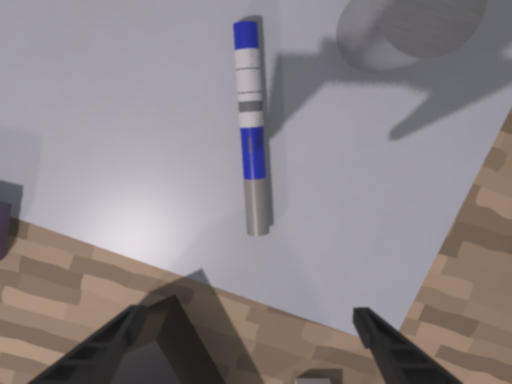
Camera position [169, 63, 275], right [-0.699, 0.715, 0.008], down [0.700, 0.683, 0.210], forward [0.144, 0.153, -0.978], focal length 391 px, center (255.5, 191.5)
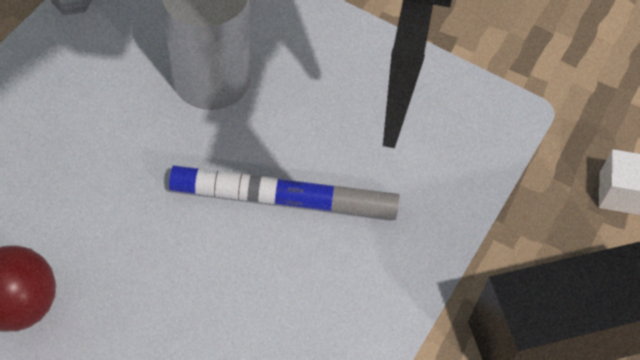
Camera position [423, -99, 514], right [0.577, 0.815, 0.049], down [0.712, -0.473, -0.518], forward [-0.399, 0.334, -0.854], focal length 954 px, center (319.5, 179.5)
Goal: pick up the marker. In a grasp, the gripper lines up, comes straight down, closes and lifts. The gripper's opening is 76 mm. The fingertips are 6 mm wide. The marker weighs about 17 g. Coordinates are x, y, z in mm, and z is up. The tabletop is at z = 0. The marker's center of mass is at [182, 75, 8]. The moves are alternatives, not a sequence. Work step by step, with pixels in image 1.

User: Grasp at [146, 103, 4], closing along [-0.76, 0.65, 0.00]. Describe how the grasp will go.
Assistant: Open fingertips: [262, 131] and [372, 120]
Their height above the table: 4 mm
Way in: a finger hits the marker at [253, 128].
Answer: A finger hits the marker on the way in.

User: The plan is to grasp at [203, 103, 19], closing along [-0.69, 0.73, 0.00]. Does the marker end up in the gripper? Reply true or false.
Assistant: Open fingertips: [202, 186] and [315, 188]
Their height above the table: 19 mm
Way in: clear.
Between the pads: nothing. They close 3 mm short of it.
Answer: false
